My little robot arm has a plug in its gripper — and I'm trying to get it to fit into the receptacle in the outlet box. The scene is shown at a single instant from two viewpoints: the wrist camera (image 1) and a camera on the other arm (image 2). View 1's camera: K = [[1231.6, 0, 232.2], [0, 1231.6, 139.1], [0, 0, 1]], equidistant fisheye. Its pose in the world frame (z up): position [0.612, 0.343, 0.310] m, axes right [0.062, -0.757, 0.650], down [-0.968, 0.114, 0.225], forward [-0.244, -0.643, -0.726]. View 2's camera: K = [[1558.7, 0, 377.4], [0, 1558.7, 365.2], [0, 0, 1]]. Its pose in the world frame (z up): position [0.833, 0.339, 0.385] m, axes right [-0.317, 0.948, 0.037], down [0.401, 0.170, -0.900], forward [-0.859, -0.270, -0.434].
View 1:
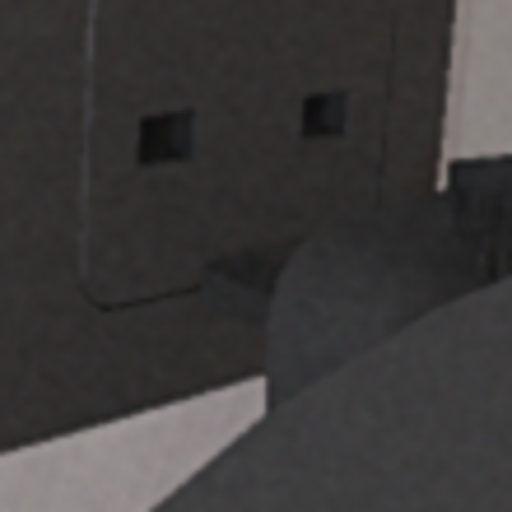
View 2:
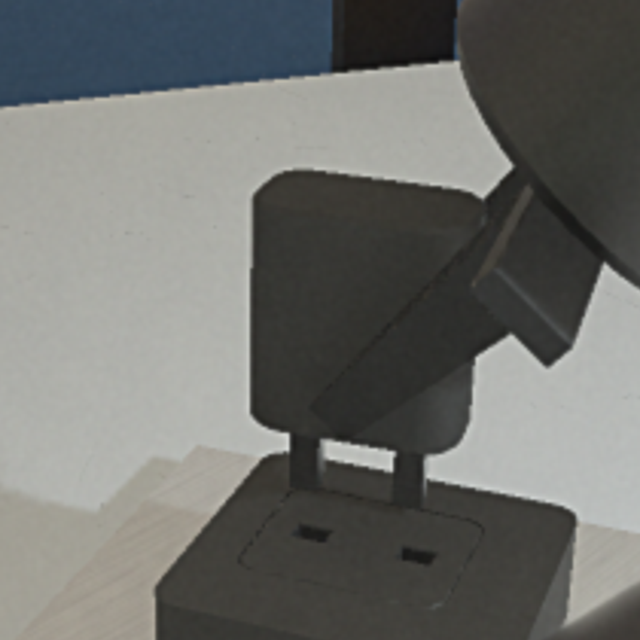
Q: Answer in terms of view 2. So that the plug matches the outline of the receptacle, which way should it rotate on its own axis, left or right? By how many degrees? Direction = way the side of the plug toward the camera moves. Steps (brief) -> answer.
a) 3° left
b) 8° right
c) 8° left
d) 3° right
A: Across its tip, its midline runs from x=291, y=483 to x=423, y=507
Matched to the receptacle, that would run from x=293, y=481 to x=422, y=509
So it's rolled about 3° right
Answer: a
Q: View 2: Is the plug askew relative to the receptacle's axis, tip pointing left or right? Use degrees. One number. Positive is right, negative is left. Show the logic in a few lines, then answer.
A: Tip at x=356, y=495
50 mm back along its center line: x=366, y=273
If it were straight, that would be at x=365, y=271
The difference has a component of 1.6 px right
At about 5.18 px/mm, that's 1.6 / 5.18 = 0.3 mm
Its tail end leans asin(0.3 / 50) = 0° that way
Answer: 0
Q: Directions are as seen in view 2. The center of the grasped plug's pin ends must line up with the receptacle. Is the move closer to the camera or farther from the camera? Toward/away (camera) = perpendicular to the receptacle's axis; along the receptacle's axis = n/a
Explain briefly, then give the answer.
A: View 2: tip at x=356, y=495, receptacle at x=363, y=543
View 1: tip at x=298, y=251, receptacle at x=252, y=126
Let g be the gap along the axis, d the offset away from view 2's camera, and s the offset to the right in view 2
s ≈ -1.7 mm
In view 2 it looks 9.9 mm out along the axis: 0.85 g + 0.53 d = 9.9
In view 1 it looks 11.4 mm across the axis (down is positive): 0.79 d + 0.61 s = 11.4
Solving: g = 1.8 mm, d = 15.7 mm
Answer: closer
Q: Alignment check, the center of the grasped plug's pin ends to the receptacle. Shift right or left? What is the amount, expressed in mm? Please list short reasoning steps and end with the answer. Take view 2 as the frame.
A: Tip at x=356, y=495, receptacle at x=363, y=543
Gap along the axis ≈ 1.9 mm
Pushed straight in, it lands at x=356, y=503
Its miss has a component of 8.3 px left
Scale that way ≈ 4.92 px/mm
Offset = 8.3 / 4.92 = 1.7 mm
Answer: 1.7 mm right
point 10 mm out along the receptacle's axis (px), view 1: x=319, y=148
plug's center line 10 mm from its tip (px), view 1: x=364, y=277
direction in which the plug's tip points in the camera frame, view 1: [-0.64, -0.22, 0.73]
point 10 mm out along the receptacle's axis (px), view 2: x=365, y=500
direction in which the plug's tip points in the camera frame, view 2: [-0.04, 0.89, 0.45]
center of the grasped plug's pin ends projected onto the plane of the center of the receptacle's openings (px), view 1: x=287, y=246
